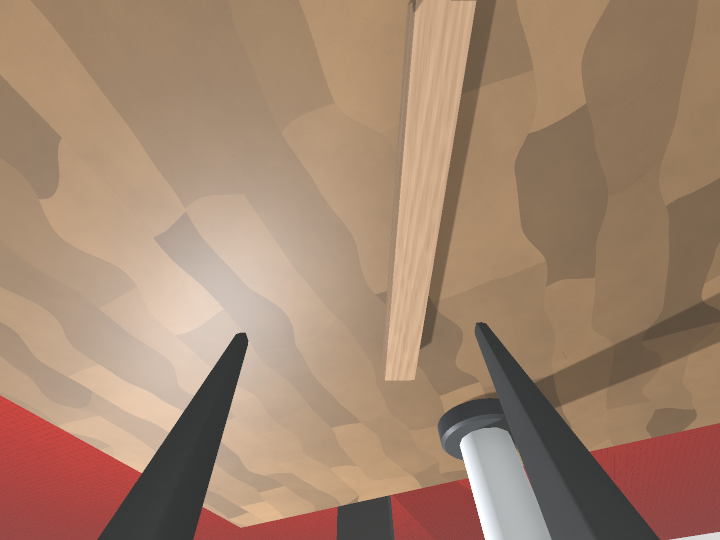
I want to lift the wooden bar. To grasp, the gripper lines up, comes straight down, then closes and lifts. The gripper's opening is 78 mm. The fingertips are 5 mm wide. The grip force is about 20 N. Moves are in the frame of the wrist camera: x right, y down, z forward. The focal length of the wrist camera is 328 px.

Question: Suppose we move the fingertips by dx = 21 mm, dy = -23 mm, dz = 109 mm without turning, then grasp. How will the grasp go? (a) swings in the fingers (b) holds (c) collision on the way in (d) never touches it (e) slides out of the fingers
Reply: b

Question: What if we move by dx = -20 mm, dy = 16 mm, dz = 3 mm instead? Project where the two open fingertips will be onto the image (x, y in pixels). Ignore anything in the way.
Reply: [193, 382] and [416, 372]

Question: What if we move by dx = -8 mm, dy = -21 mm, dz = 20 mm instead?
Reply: [243, 274] and [436, 266]

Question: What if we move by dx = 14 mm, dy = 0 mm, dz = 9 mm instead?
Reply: [293, 331] and [504, 322]

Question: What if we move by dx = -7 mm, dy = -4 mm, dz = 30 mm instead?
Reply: [254, 312] and [434, 305]

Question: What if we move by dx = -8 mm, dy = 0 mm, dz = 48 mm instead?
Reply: [265, 316] and [425, 309]

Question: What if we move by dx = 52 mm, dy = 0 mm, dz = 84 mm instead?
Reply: [382, 308] and [512, 302]

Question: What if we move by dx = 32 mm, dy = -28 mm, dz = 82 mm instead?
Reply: [349, 261] and [480, 255]

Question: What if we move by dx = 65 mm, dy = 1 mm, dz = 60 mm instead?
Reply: [411, 316] and [559, 309]
